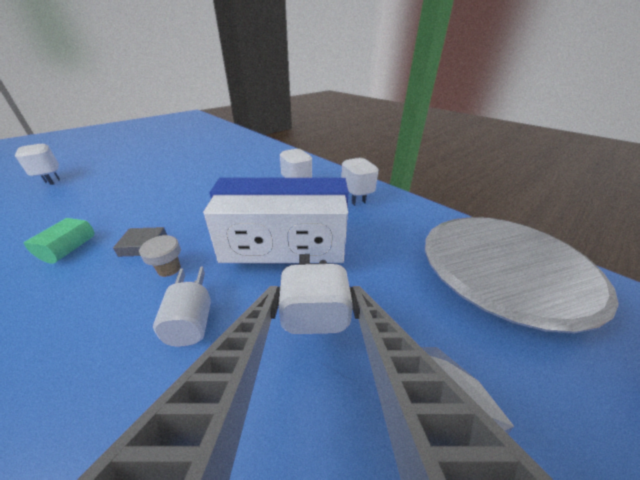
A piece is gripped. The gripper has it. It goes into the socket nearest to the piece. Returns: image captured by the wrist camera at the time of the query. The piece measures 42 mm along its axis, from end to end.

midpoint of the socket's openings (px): [309, 240]
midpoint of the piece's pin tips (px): [313, 262]
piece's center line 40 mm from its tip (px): [315, 315]
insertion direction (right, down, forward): [0.00, -0.61, 0.80]
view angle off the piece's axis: 40.9 deg
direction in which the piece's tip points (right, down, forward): [-0.04, -0.59, 0.81]
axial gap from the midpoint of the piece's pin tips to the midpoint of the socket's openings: 23.3 mm
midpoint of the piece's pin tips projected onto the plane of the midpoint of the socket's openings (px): [313, 239]
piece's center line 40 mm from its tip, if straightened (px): [312, 316]

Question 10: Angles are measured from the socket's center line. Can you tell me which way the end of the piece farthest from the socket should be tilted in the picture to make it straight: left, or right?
Left

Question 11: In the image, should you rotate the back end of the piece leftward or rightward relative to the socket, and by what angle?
Leftward, 2.1°

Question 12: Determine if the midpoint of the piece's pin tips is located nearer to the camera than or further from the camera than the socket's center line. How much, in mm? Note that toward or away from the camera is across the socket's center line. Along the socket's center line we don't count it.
nearer, 0.9 mm

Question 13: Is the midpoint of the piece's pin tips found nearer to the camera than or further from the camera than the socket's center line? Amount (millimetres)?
nearer, 0.9 mm
